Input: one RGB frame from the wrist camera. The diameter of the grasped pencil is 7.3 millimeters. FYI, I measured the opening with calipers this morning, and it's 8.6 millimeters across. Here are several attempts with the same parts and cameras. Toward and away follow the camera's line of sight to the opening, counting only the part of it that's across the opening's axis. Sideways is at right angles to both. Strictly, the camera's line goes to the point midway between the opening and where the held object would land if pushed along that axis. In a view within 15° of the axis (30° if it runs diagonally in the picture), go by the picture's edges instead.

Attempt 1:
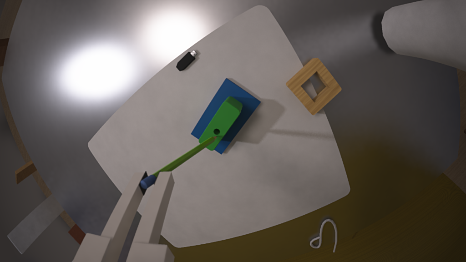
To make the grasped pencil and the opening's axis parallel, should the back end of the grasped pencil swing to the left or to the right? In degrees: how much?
14° right

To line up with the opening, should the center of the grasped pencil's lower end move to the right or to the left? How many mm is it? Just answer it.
3 mm left
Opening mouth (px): [216, 131]

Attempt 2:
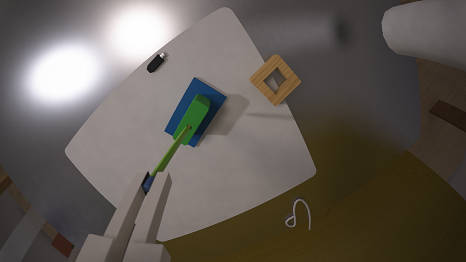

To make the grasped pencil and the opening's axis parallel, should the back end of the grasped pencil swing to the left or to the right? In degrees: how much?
7° right

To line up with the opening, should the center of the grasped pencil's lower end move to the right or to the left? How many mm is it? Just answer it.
0 mm
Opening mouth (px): [188, 127]

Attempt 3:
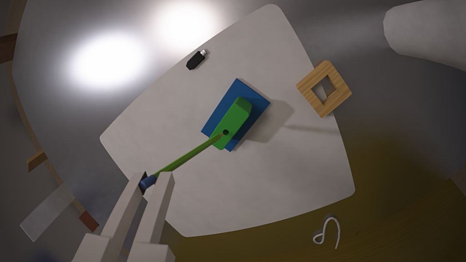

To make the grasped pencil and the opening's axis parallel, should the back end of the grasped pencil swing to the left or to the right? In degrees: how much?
16° right

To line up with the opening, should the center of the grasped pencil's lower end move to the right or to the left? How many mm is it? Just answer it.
2 mm right
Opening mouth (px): [225, 132]

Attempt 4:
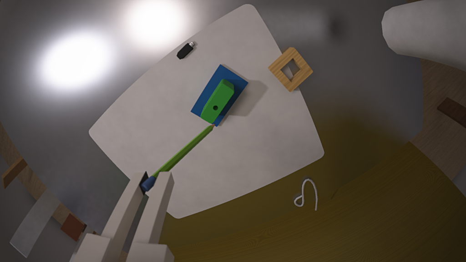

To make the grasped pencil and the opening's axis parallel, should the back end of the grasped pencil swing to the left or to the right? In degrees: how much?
21° right

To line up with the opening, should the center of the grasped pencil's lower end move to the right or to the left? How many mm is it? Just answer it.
4 mm left
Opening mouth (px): [215, 107]

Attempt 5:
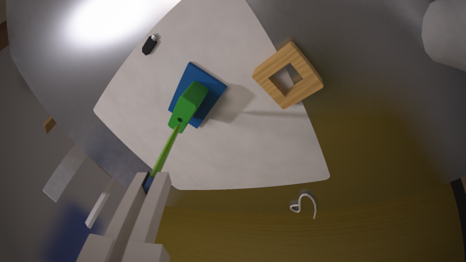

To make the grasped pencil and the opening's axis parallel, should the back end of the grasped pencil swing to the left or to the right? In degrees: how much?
3° left

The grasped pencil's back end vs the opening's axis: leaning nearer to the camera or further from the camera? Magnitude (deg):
29° nearer

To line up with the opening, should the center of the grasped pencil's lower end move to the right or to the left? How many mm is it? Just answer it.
3 mm left
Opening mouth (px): [180, 120]

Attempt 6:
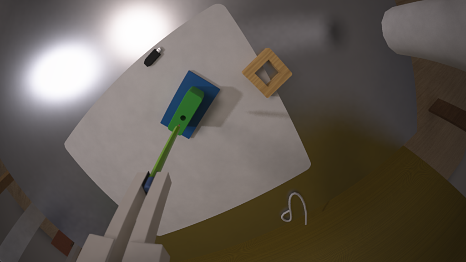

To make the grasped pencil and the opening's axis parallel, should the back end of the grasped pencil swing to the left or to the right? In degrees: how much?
0°

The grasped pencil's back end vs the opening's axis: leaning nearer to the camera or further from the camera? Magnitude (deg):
0°

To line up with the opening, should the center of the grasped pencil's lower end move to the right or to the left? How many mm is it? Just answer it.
0 mm
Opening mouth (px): [183, 118]

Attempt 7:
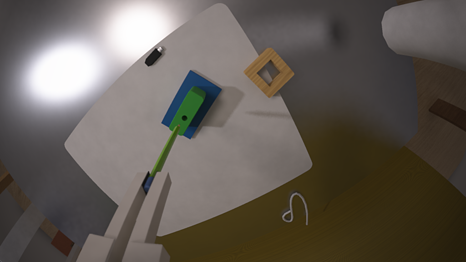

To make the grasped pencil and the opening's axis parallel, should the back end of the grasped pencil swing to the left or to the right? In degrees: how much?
0°

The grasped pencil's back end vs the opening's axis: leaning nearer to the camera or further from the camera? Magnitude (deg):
0°

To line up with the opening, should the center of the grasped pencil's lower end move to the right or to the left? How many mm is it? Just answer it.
2 mm right
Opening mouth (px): [184, 118]

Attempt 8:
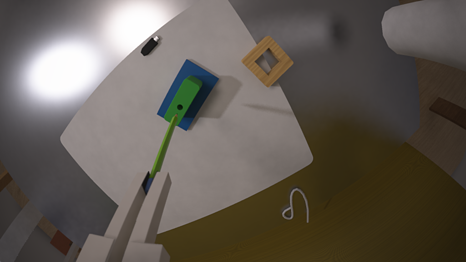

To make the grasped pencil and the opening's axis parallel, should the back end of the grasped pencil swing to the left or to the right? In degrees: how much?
1° left

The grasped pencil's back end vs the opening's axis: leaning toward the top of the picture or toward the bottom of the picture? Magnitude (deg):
8° down

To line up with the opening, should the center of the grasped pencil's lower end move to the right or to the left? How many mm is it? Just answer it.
0 mm
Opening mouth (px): [179, 107]
